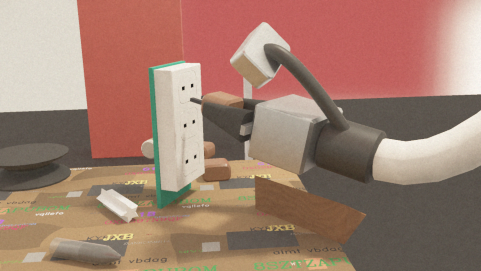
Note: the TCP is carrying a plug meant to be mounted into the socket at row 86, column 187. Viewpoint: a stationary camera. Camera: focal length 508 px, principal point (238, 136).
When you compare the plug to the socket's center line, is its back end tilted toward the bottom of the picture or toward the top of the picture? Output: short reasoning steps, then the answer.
Tip at (196, 98)
10 mm back along its center line: (203, 100)
If it were straight, that would be at (204, 98)
The difference has a component of 1.9 px toward the bottom of the picture
At about 0.87 px/mm, that's 1.9 / 0.87 = 2.2 mm
Its back end leans asin(2.2 / 10) = 13° that way, so its tip points toward the top of the picture
So: Down
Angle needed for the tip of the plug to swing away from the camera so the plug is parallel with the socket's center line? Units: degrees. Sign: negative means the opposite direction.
-6
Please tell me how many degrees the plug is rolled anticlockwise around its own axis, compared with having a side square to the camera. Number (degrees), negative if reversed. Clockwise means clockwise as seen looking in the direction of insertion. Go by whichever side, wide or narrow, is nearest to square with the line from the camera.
17
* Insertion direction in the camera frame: [-0.92, -0.08, 0.38]
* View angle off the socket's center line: 62°
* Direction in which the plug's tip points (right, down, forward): [-0.84, -0.30, 0.45]
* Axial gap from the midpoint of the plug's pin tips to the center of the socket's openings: 20.8 mm
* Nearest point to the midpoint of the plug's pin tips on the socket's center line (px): (203, 87)
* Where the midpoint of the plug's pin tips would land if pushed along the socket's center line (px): (181, 97)
